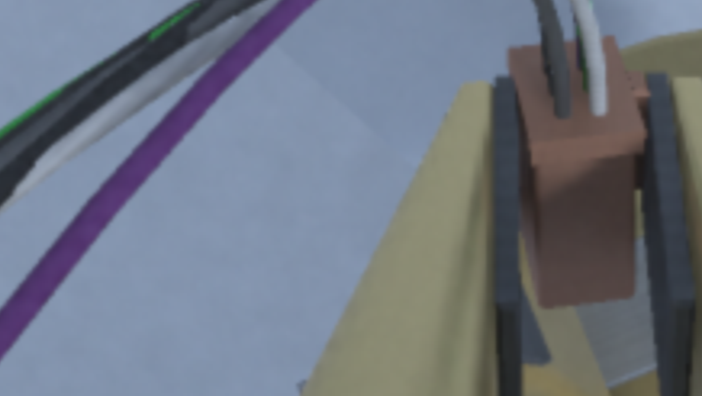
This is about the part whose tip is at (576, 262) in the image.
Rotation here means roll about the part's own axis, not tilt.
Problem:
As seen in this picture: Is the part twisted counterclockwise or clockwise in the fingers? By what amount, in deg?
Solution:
8° counterclockwise
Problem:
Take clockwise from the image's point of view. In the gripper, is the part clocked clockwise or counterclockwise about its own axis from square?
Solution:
counterclockwise
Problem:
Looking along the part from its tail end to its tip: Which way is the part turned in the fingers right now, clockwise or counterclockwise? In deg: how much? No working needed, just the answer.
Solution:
8° counterclockwise
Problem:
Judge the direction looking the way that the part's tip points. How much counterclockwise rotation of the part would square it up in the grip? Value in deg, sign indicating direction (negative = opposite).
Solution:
-8
